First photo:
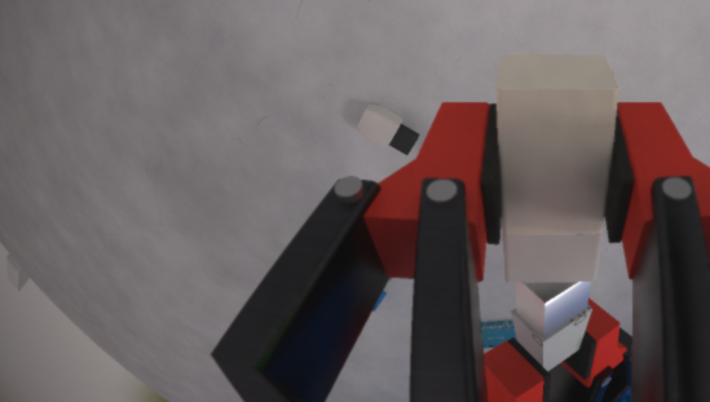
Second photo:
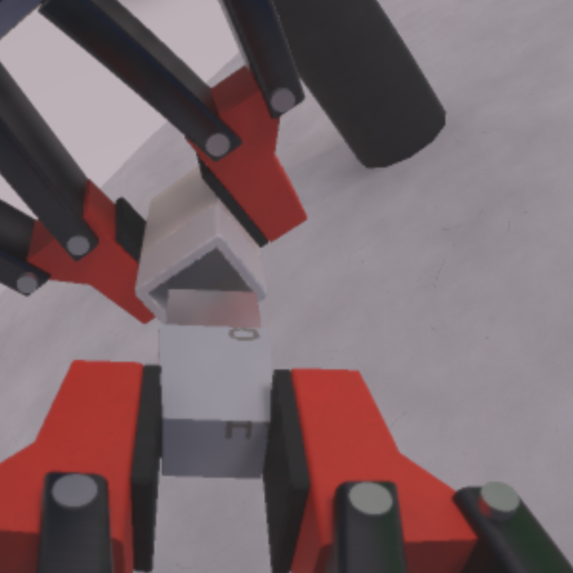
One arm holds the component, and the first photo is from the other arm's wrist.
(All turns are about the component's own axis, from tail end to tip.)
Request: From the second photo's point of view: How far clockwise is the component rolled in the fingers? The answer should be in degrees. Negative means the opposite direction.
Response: 0
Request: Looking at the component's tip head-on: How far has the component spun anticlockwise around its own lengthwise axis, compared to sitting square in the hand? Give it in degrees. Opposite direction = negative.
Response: 0
